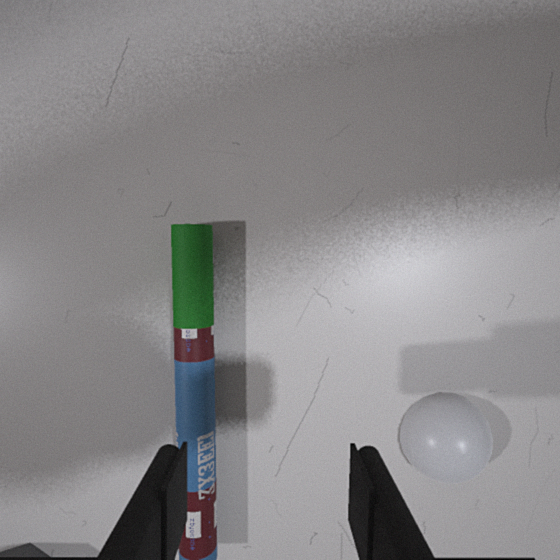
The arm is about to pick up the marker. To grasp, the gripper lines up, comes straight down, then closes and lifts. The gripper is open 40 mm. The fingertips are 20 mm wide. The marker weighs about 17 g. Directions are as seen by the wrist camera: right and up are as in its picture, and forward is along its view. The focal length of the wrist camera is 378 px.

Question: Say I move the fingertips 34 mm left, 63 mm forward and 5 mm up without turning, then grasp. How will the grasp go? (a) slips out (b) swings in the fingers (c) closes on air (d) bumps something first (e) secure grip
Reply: e

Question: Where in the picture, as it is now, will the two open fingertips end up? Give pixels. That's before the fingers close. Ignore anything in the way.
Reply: [141, 388] and [238, 389]

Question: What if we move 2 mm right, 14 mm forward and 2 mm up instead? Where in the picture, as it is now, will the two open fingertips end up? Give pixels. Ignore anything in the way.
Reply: [208, 448] and [348, 449]
